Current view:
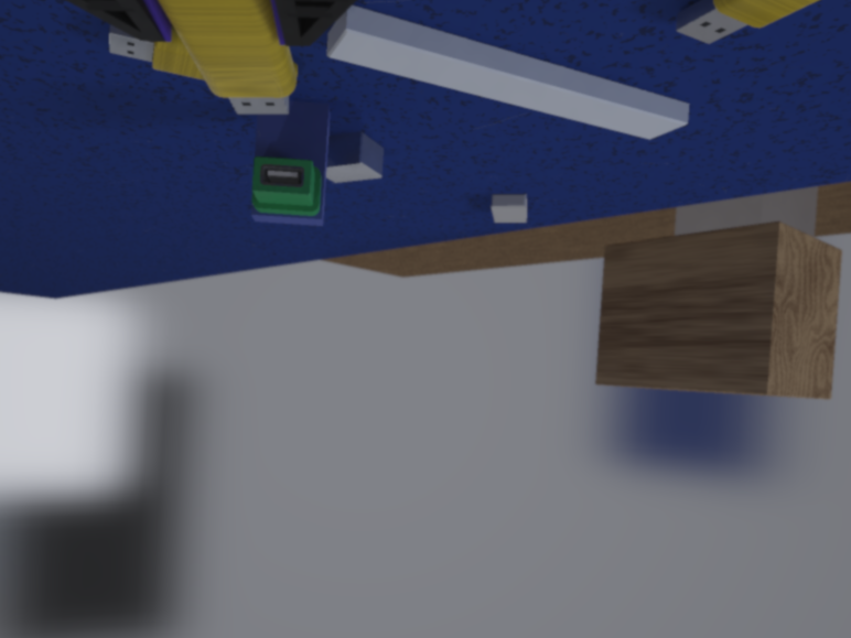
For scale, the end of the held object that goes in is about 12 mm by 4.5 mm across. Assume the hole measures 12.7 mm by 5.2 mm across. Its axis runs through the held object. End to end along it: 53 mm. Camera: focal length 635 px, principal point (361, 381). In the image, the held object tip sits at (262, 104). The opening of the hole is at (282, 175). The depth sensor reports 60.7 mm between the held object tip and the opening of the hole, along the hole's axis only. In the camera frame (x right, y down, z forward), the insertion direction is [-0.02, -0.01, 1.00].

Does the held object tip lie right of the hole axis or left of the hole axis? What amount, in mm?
Right, 1.3 mm
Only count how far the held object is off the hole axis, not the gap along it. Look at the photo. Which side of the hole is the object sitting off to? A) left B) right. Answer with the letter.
B
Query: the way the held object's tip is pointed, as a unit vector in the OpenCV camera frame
[0.02, -0.01, 1.00]
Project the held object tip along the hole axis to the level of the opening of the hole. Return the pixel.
(288, 183)
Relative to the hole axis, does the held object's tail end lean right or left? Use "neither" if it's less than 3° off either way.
neither
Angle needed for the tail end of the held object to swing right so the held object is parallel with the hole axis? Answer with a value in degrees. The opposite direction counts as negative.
2
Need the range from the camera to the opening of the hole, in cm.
21.9 cm
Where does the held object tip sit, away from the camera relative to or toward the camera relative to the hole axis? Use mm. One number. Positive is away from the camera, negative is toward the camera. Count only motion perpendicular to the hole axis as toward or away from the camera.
-3.0
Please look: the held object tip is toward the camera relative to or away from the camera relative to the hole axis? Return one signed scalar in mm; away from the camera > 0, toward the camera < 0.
-3.0
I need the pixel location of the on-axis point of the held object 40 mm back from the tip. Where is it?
(220, 3)
